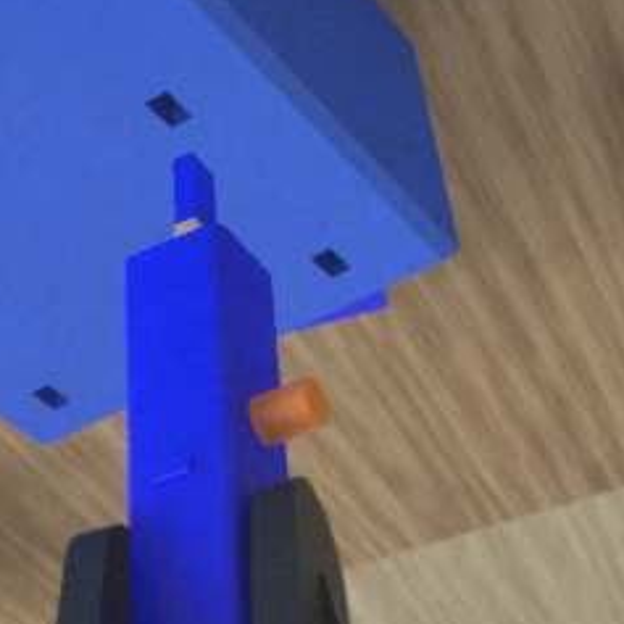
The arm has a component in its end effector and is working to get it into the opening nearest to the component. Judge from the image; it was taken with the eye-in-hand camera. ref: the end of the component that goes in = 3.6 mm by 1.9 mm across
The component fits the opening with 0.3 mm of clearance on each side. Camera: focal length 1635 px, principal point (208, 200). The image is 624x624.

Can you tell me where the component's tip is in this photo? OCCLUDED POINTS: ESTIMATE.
(193, 166)
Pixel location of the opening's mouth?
(169, 110)
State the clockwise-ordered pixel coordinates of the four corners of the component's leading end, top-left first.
(172, 158), (191, 150), (213, 174), (194, 182)
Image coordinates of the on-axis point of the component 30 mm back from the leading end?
(209, 475)
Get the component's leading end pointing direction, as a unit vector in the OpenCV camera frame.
[-0.04, -0.76, 0.65]
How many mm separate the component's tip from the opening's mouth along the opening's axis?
7.9 mm
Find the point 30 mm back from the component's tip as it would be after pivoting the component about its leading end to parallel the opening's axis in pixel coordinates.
(221, 470)
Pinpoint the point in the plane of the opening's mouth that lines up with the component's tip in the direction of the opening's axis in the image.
(187, 100)
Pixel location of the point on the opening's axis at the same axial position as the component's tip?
(174, 176)
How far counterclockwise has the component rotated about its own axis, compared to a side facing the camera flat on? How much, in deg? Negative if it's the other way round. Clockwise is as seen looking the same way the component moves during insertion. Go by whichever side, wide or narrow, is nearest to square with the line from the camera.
+29
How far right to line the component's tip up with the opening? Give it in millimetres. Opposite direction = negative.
-1.7
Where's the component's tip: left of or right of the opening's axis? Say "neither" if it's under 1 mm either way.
Right
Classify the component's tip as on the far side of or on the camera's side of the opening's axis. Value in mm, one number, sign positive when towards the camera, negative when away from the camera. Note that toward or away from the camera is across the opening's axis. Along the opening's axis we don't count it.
+1.0
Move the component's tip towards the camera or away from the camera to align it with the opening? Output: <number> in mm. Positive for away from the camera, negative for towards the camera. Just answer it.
+1.0
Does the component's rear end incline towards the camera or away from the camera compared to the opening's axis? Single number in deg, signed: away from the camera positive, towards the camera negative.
+1
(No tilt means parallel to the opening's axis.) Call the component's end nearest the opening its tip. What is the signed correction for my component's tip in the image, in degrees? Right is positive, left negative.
-2°
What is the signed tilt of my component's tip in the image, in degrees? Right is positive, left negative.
2°
